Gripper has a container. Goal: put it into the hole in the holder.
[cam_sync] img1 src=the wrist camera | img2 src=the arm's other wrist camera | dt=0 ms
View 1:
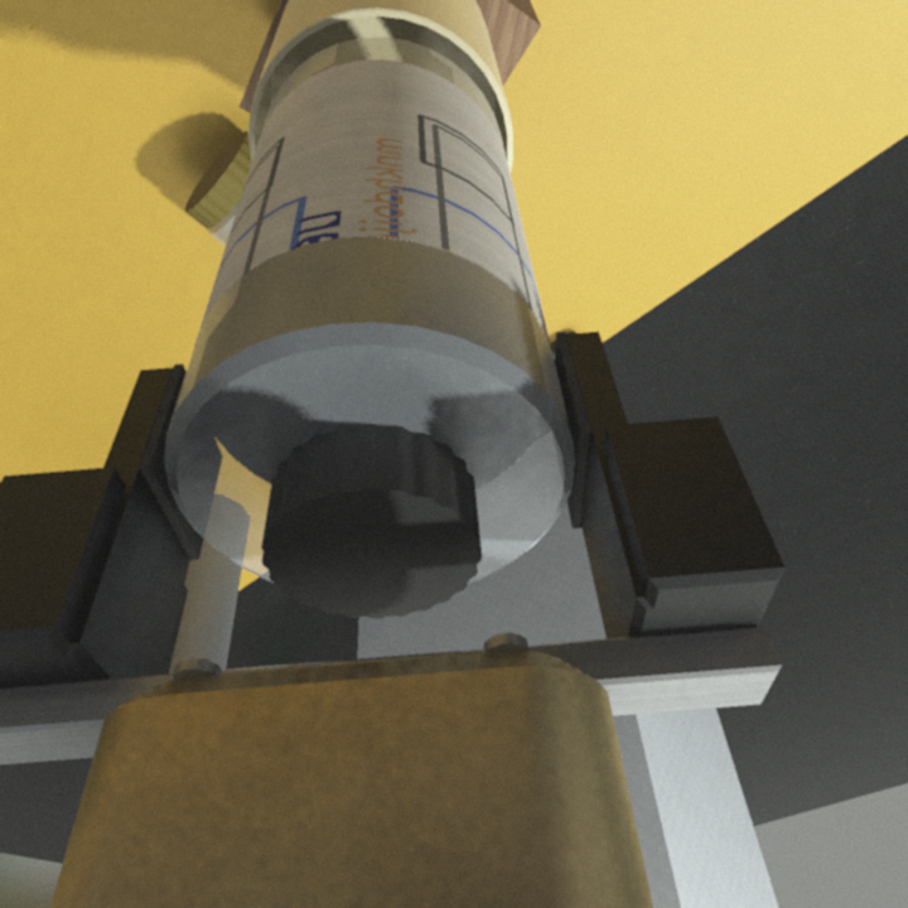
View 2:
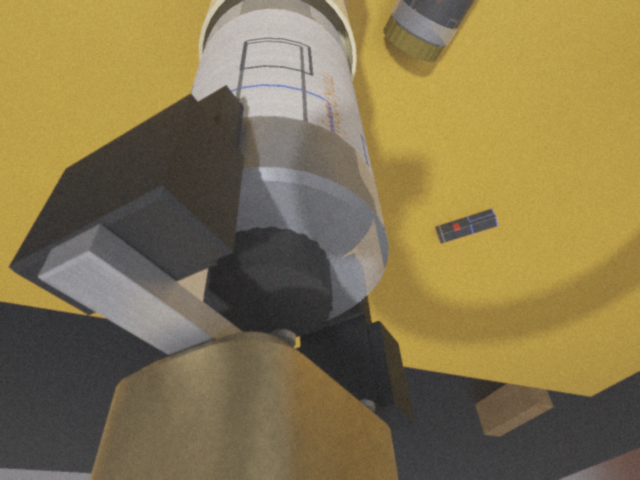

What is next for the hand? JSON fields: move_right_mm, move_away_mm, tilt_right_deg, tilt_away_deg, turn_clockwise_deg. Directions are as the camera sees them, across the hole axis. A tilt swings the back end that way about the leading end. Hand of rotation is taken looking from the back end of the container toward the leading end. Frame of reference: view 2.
{"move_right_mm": 0.8, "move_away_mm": 0.1, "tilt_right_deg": 0, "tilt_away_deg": 0, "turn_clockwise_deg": 0}
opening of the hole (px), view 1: [383, 157]
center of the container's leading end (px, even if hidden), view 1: [384, 166]
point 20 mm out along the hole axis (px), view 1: [382, 192]
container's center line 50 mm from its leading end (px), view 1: [381, 269]
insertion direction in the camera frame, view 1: [-0.05, -0.72, 0.69]
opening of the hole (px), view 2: [278, 64]
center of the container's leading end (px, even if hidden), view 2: [276, 71]
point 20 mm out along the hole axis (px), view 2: [278, 85]
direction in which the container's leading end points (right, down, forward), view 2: [-0.05, -0.72, 0.69]
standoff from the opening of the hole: 7 mm
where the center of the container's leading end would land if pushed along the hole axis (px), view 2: [277, 64]
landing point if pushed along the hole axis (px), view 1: [384, 155]
